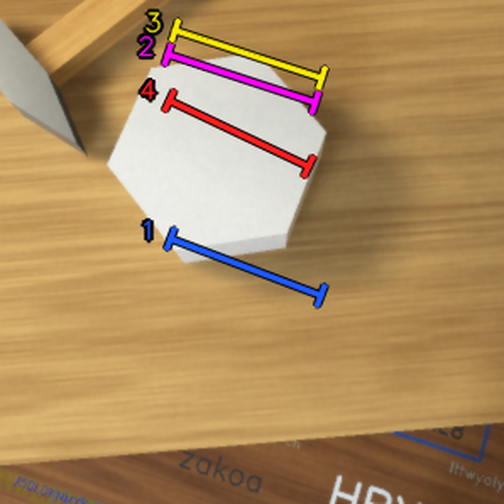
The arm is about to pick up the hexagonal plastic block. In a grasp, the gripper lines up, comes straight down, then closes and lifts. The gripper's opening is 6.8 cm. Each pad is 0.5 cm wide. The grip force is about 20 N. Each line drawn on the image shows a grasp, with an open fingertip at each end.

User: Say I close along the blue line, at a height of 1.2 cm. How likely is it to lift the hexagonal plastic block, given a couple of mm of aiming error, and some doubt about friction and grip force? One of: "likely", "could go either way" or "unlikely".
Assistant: unlikely
